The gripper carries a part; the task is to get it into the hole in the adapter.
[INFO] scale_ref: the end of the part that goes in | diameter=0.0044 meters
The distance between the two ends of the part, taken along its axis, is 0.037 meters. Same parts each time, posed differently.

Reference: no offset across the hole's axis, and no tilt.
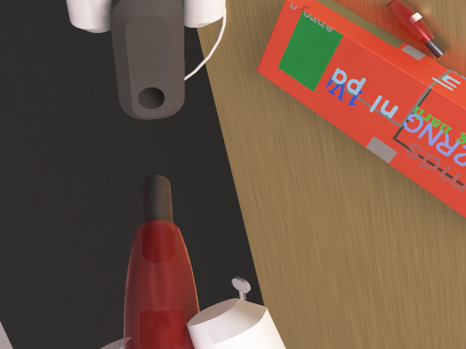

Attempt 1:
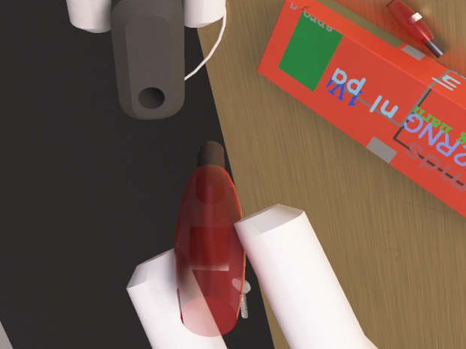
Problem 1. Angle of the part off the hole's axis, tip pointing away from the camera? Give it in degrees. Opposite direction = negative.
14
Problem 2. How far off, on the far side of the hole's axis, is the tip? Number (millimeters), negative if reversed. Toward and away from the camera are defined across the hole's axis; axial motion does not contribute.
4.6
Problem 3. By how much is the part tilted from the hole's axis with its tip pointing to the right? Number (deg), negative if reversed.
6
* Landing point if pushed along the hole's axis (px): [204, 112]

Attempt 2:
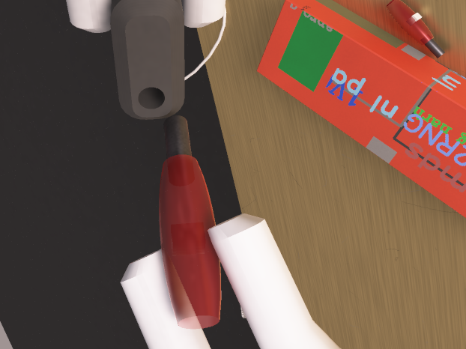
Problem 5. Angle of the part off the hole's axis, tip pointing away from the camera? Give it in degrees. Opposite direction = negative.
-12
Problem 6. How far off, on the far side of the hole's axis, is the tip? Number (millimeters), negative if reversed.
4.8
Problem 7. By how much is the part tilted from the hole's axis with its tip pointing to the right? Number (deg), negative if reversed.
-1
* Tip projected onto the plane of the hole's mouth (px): [174, 118]
